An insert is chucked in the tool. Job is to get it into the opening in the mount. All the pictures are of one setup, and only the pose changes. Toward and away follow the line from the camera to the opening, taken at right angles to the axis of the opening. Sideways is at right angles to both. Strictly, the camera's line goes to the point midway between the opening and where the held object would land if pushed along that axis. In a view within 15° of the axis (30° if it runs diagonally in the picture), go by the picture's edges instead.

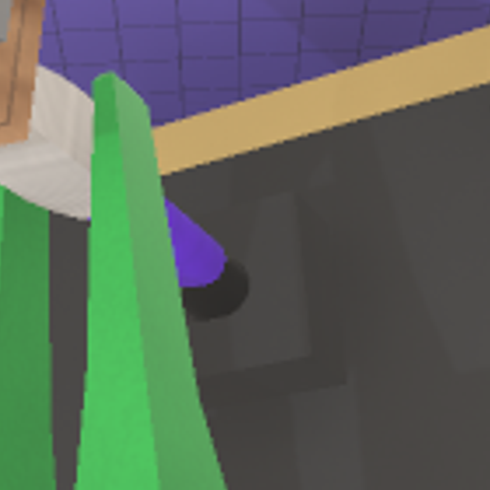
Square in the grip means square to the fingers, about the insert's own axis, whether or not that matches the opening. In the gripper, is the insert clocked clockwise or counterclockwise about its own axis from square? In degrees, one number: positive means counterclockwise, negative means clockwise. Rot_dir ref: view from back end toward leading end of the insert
-6
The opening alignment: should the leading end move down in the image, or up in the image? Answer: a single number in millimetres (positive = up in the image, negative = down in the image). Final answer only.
-1
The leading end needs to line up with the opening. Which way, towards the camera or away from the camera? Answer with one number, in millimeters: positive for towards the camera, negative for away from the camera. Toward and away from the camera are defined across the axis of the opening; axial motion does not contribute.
1
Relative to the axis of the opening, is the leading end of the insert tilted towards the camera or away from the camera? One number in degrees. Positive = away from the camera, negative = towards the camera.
0
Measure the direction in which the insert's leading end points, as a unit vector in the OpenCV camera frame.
[0.55, 0.45, 0.70]

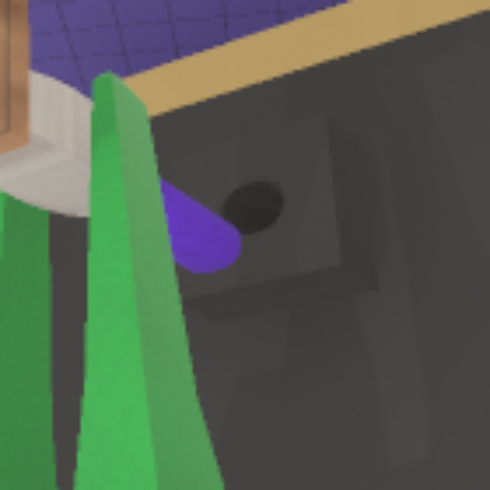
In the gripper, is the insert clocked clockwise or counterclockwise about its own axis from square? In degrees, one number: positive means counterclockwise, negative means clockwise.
0
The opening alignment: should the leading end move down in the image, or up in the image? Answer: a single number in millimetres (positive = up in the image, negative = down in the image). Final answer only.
7
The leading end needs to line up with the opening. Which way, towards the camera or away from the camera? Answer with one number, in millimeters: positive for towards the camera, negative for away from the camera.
-7
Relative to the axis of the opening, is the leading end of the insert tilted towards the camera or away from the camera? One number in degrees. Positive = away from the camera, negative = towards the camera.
0
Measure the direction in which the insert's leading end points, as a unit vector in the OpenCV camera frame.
[0.60, 0.39, 0.70]

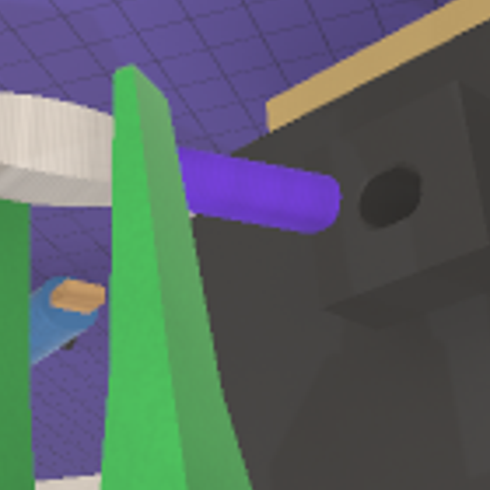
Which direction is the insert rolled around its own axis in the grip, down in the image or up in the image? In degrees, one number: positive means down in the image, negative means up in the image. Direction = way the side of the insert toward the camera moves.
9
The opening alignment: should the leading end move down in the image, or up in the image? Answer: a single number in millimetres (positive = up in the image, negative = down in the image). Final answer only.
4
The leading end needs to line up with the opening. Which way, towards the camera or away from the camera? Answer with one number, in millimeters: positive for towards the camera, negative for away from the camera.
-4
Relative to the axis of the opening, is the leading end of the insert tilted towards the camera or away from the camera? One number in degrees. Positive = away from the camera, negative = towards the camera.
-14
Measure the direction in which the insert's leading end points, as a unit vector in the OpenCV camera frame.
[0.94, 0.18, 0.29]

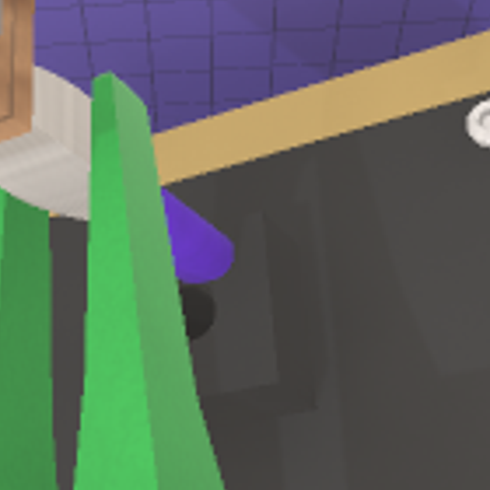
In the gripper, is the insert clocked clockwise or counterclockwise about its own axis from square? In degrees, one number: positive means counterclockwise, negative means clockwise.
0
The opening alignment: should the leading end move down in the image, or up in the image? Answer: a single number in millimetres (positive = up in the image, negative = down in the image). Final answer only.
-7
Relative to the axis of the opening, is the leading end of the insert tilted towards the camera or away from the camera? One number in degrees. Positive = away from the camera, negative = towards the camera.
-1
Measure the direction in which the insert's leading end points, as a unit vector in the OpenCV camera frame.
[0.58, 0.43, 0.69]
